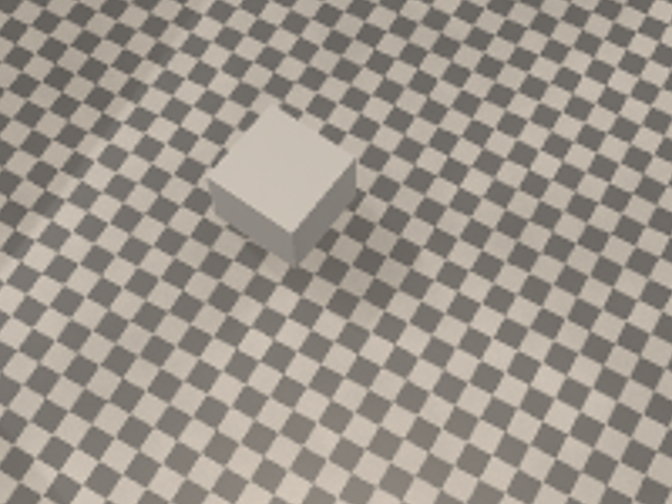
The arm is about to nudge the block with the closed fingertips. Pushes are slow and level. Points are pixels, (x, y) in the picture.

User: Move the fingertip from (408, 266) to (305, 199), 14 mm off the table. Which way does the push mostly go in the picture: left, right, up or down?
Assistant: left

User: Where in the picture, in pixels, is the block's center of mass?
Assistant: (283, 186)

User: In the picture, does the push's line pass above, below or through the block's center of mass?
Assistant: Through it

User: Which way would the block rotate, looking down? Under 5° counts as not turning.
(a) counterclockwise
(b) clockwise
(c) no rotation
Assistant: c
